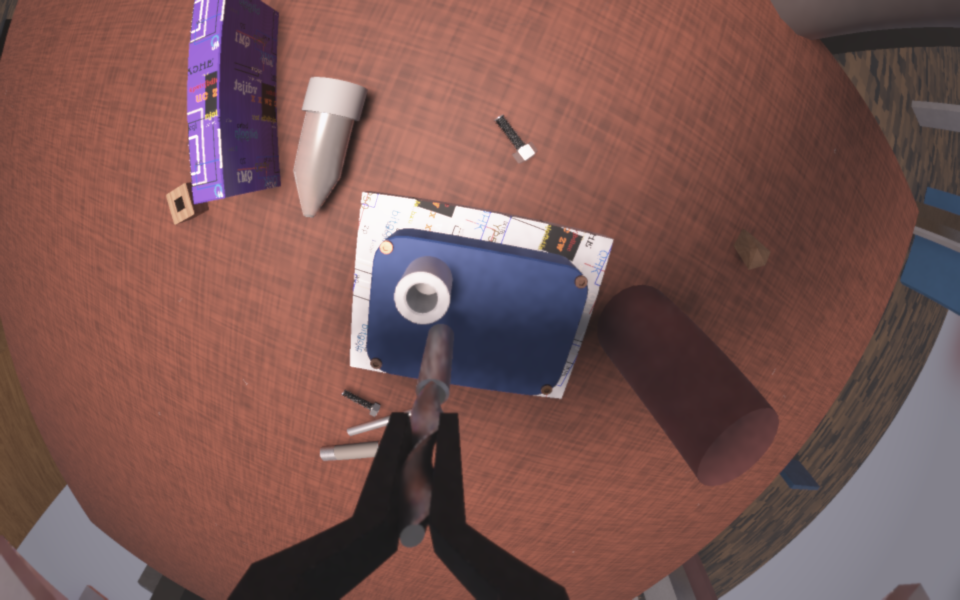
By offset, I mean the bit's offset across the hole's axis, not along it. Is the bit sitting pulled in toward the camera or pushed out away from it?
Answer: Pushed out away from the camera, 10.3 mm.

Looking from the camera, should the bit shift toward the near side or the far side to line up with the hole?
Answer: Near side

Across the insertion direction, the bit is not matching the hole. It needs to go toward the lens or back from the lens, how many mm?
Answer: Toward the lens, 10.3 mm.

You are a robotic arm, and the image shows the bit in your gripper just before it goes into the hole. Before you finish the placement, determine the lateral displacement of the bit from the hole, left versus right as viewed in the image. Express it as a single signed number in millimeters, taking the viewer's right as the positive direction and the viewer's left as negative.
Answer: +9.6 mm

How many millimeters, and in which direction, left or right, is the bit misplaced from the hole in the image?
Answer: 9.6 mm, right
